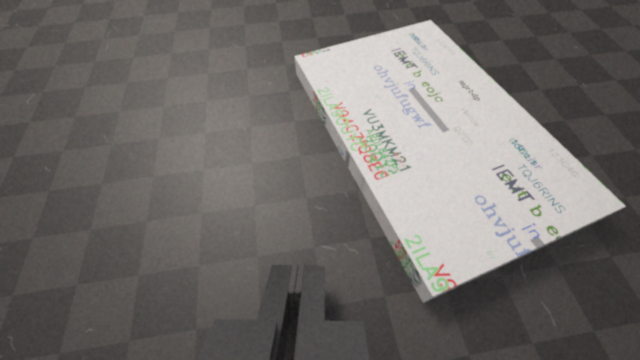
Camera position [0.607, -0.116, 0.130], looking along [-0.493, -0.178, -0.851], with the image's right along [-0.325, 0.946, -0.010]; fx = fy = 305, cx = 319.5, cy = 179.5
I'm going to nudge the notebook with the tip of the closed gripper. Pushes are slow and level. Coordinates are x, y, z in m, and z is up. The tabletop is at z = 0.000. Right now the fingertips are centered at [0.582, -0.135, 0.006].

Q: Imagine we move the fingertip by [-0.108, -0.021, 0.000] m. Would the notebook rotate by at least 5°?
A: Yes.

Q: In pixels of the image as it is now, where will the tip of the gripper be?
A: [330, 89]

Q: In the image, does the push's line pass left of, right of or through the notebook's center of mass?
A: Left of it
